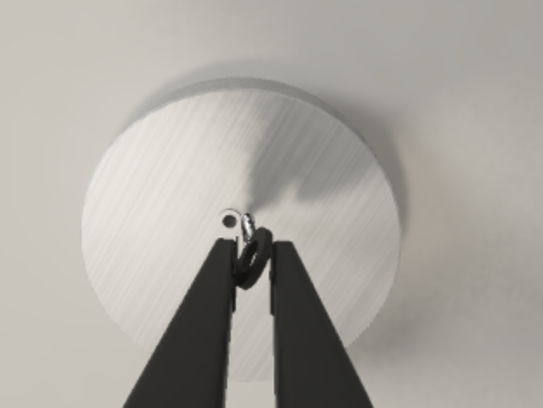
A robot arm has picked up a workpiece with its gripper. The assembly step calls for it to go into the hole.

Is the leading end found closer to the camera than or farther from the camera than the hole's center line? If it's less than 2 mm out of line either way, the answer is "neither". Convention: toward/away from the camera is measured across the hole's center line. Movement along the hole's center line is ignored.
Closer

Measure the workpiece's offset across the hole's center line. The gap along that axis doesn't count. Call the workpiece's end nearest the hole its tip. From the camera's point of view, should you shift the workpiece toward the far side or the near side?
The far side

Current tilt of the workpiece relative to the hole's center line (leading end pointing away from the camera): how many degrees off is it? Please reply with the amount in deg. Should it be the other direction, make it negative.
1

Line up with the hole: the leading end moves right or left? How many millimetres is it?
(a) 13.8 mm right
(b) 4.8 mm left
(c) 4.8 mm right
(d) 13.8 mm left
b

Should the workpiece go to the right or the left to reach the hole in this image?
The left
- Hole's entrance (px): (229, 221)
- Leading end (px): (247, 218)
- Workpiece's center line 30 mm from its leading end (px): (256, 273)
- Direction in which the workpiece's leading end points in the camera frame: [-0.04, -0.26, 0.97]
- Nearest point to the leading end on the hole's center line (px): (229, 225)
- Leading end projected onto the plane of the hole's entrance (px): (247, 215)
